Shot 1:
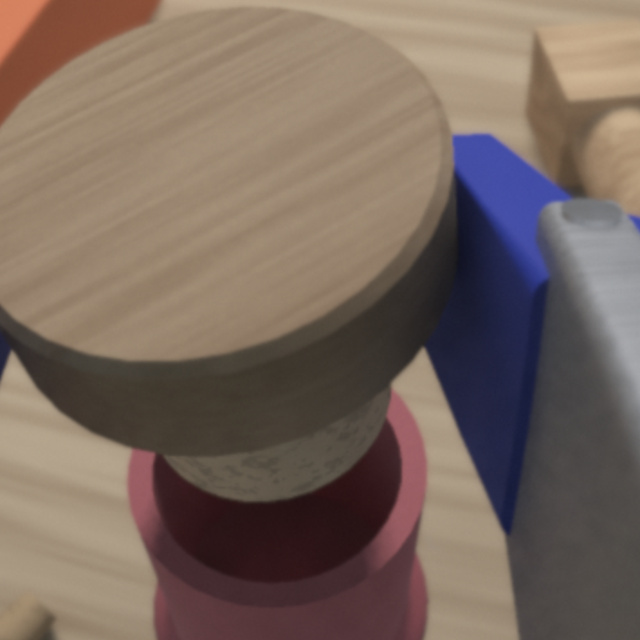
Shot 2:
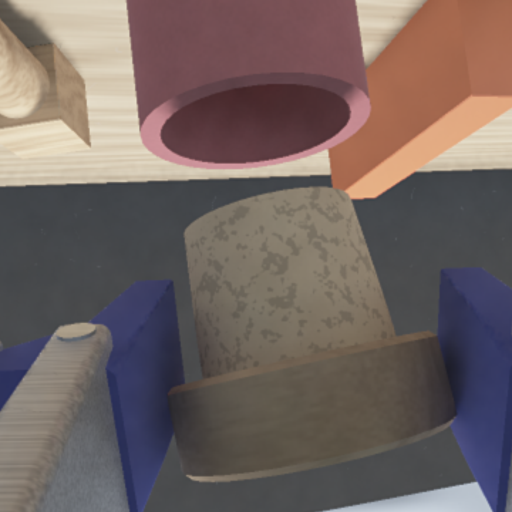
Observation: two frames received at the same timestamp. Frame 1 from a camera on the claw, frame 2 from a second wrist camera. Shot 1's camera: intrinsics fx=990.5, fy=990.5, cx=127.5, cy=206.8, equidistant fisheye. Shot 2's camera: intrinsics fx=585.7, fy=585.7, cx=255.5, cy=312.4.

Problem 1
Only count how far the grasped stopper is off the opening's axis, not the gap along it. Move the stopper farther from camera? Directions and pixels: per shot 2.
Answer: No
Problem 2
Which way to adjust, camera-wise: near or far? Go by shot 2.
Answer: Near.
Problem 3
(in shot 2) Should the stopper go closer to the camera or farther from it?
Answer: Closer
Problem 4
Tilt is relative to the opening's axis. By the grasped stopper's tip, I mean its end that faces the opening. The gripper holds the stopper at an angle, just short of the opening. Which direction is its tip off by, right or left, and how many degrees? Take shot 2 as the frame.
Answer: Left, 6 degrees
